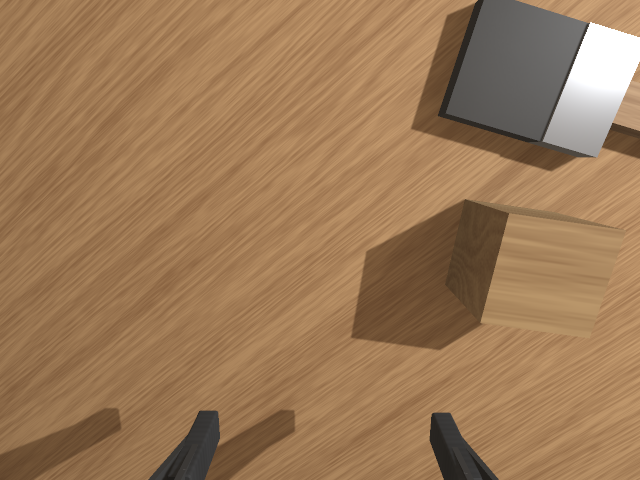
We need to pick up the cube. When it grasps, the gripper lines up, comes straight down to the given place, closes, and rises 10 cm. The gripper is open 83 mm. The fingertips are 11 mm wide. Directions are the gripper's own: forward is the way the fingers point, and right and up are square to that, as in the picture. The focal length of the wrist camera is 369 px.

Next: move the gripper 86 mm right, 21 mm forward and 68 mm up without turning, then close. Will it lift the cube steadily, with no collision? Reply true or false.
true

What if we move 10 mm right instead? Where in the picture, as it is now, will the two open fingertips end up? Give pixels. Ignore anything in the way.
(244, 424) and (455, 426)

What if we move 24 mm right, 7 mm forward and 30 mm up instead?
(281, 348) and (492, 349)
